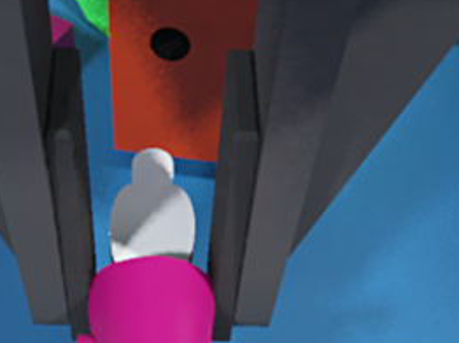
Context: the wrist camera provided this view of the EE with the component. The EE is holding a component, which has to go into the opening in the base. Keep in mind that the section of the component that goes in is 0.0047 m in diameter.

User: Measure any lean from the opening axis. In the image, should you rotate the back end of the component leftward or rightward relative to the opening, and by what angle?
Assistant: Leftward, 9°

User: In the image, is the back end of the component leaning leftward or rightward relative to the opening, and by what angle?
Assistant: Rightward, 9°

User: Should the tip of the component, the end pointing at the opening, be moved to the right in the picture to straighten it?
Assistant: Yes

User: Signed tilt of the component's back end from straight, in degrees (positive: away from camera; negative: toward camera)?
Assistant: -2°

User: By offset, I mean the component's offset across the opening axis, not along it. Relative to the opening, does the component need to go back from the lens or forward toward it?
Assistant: Forward toward the lens, 0.7 mm.

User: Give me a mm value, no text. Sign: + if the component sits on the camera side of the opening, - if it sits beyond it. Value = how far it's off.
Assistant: -0.7

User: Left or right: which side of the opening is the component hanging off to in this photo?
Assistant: right

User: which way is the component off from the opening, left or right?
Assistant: right

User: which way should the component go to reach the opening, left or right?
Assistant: left
